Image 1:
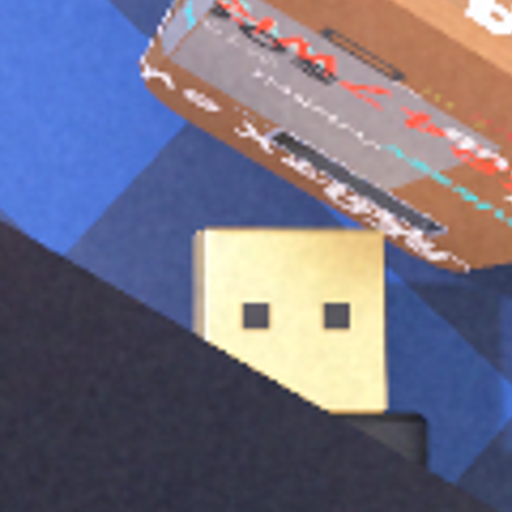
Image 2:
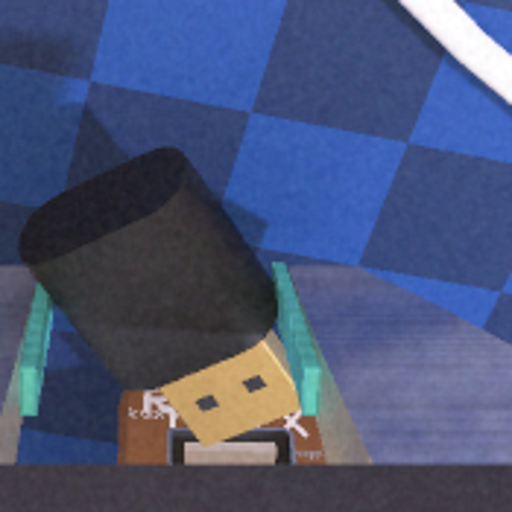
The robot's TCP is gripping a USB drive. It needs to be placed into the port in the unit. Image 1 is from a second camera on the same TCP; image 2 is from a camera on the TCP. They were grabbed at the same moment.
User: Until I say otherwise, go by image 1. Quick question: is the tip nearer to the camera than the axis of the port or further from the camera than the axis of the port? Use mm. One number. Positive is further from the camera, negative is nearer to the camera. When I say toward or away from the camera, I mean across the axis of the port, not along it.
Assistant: -0.3
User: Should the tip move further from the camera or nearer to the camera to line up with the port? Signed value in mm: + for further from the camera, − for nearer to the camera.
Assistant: +0.3
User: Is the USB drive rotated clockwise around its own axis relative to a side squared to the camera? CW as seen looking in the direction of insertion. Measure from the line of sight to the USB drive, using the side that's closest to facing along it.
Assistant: yes
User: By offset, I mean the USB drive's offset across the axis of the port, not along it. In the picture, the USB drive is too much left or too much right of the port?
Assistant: Too much left
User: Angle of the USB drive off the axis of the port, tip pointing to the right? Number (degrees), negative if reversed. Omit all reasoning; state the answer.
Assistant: -30
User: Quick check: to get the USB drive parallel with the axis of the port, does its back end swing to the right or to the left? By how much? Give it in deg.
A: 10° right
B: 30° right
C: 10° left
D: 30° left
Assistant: D
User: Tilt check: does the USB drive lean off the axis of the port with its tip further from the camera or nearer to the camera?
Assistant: nearer
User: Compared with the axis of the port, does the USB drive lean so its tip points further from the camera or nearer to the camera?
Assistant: nearer
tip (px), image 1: [288, 230]
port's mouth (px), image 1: [355, 183]
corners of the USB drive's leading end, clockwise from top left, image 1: [193, 232], [203, 227], [386, 228], [369, 234]
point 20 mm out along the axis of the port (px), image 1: [207, 446]
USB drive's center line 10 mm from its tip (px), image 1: [289, 383]
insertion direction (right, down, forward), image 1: [0.49, -0.87, 0.11]
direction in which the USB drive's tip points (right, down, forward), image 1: [-0.01, -1.00, 0.02]
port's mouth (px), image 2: [230, 447]
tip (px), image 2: [255, 413]
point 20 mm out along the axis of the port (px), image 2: [239, 301]
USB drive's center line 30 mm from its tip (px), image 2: [104, 209]
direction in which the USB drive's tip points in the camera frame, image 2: [0.50, 0.70, 0.50]
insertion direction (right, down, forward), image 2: [0.00, 0.81, 0.58]
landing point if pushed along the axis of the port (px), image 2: [252, 447]
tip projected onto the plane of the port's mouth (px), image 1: [325, 165]
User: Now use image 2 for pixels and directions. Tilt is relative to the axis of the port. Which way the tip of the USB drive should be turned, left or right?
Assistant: It should be turned to the left.
